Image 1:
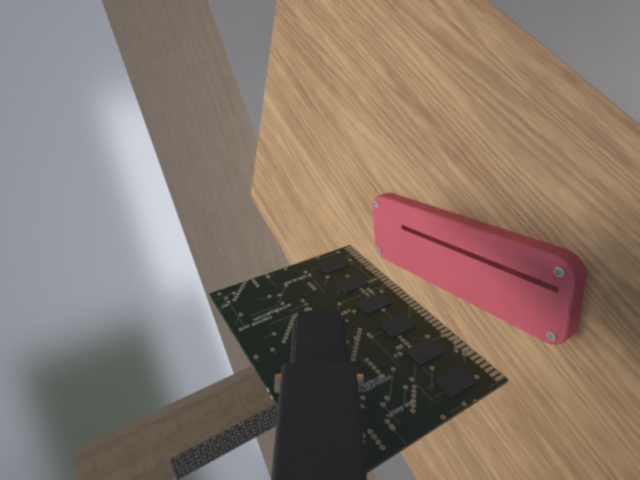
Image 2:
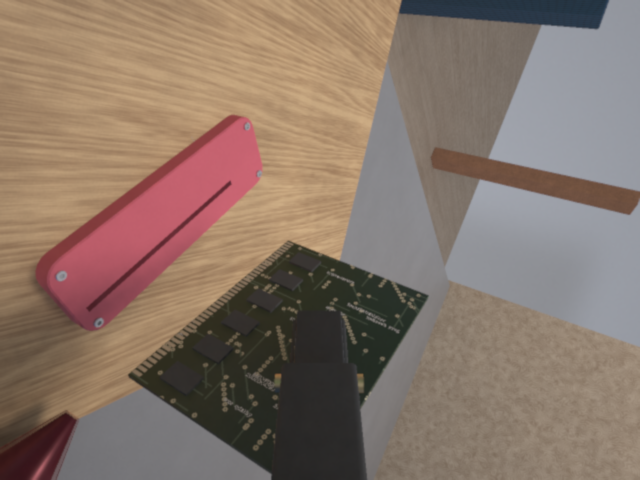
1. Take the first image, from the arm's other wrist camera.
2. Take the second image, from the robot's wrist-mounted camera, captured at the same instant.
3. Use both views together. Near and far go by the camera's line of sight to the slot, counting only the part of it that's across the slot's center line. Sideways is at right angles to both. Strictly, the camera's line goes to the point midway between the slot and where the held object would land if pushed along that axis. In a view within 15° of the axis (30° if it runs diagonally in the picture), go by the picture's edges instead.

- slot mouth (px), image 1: (466, 253)
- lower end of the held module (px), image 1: (414, 301)
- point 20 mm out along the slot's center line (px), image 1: (434, 267)
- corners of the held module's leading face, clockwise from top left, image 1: (352, 246), (503, 374), (502, 377), (352, 249)
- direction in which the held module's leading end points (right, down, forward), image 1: [0.85, -0.28, 0.45]
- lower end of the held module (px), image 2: (222, 296)
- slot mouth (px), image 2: (168, 237)
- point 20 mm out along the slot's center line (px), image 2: (200, 251)
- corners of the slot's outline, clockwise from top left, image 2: (88, 306), (229, 181), (230, 185), (91, 310)
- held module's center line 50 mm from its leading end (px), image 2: (334, 351)
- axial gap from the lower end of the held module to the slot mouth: 45 mm
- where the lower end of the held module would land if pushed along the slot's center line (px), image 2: (144, 259)
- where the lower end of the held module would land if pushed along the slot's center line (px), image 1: (492, 263)
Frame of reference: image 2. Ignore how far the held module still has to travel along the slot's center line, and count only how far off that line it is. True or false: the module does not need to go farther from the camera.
False
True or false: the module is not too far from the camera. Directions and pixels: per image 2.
True
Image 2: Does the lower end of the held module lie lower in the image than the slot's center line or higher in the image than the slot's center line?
lower
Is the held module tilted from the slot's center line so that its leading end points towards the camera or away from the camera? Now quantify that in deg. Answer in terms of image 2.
towards, 1 degree
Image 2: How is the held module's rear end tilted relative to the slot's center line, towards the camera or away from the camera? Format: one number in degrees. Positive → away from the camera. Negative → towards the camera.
1
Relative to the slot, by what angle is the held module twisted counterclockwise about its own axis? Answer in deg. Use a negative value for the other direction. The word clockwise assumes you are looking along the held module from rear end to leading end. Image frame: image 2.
-12
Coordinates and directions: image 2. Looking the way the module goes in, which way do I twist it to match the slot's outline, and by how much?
Counterclockwise, 12°
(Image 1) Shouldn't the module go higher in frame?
Yes
